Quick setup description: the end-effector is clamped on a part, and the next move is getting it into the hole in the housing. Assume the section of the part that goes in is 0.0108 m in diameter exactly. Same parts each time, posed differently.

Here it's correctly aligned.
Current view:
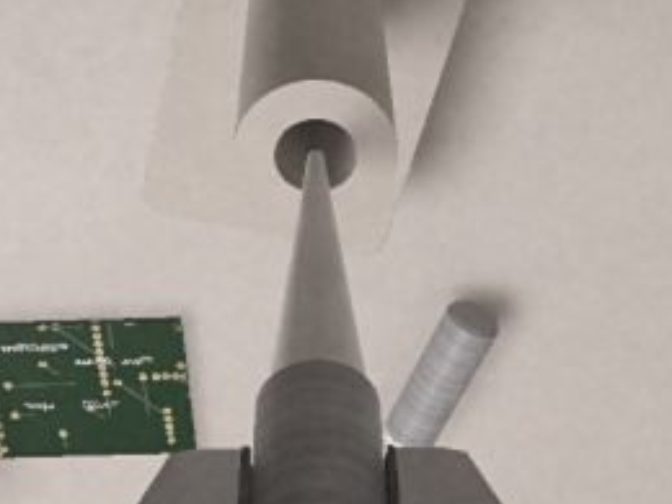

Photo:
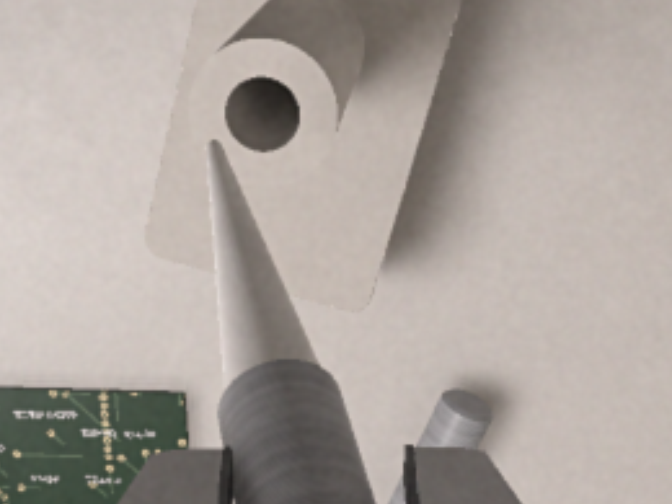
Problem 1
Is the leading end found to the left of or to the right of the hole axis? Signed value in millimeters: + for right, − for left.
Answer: -4
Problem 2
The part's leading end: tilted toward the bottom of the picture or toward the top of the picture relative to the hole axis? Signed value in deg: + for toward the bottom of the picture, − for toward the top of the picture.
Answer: -16
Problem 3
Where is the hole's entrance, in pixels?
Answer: [262, 114]

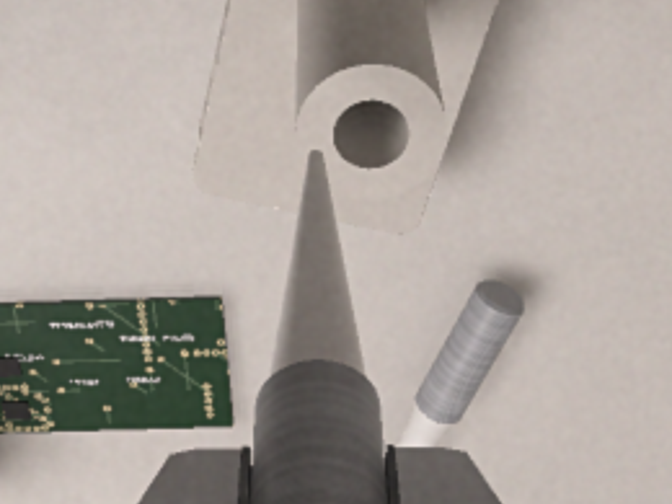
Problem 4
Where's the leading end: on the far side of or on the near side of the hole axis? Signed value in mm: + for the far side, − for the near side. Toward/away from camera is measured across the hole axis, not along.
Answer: -5
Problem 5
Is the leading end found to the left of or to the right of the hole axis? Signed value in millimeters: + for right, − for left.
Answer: -8
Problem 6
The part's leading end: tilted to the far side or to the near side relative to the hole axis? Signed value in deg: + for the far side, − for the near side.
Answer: 0
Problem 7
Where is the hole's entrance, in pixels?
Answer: [371, 134]

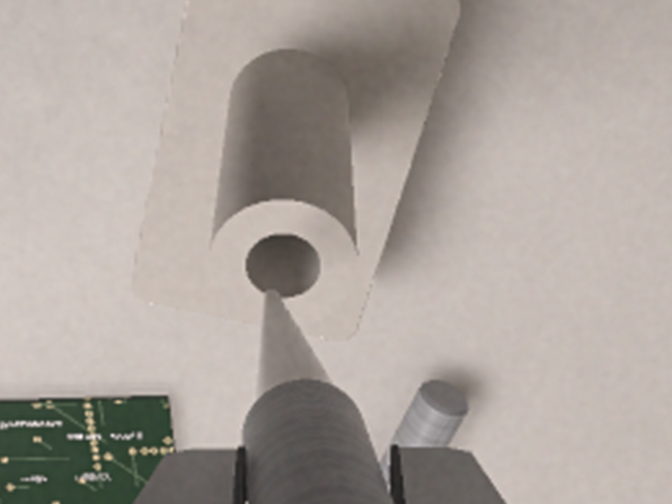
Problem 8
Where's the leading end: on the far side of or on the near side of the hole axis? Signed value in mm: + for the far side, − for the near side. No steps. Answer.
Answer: -1
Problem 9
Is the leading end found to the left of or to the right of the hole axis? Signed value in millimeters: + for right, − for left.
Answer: -2
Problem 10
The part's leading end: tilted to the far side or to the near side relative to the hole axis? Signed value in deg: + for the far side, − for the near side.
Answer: 17
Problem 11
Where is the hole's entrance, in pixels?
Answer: [283, 266]

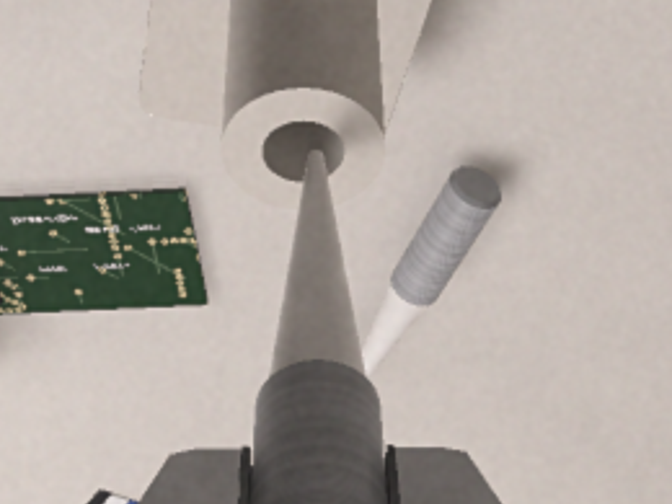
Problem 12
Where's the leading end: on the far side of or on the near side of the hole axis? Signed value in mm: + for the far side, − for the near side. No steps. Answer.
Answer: 0
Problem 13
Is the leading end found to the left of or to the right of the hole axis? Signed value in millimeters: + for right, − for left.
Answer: 2
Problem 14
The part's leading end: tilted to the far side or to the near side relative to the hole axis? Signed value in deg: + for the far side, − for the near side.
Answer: 15
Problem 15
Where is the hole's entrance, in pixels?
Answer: [303, 152]

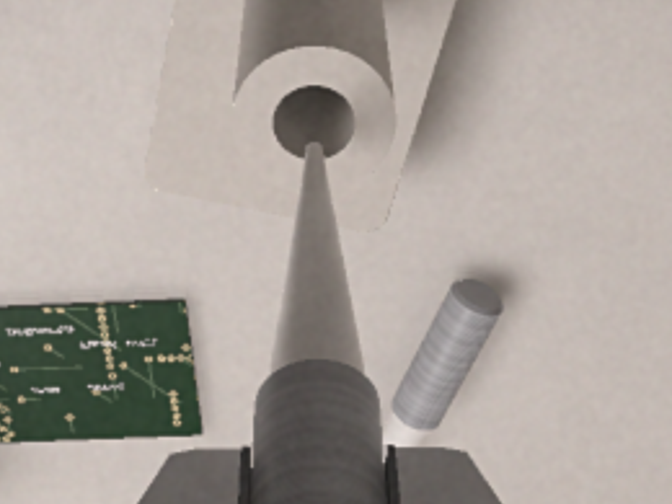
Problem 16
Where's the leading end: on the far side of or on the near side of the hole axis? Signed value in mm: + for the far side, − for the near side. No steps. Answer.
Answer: 2
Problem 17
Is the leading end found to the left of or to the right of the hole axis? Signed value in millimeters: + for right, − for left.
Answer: 0
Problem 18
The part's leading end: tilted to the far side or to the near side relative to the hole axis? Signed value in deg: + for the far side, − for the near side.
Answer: -1
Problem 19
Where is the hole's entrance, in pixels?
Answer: [313, 123]

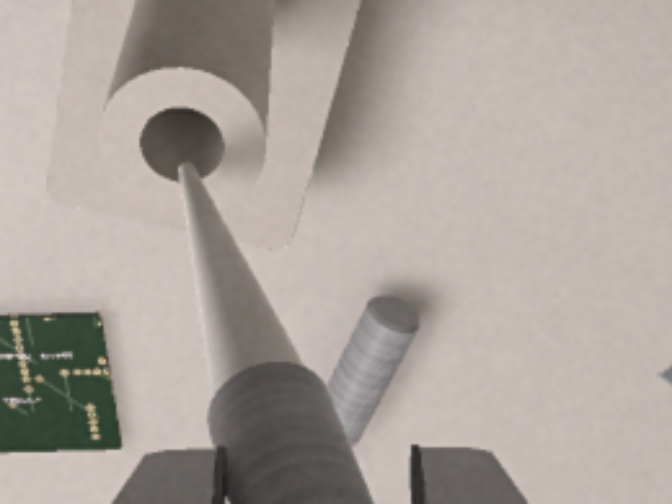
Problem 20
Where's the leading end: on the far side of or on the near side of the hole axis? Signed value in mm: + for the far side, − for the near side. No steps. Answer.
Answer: 3
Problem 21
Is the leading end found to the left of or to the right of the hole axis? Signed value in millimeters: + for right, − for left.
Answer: 1
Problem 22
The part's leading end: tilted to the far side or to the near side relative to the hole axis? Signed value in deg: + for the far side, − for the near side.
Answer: 4
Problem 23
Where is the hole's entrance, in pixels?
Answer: [182, 145]
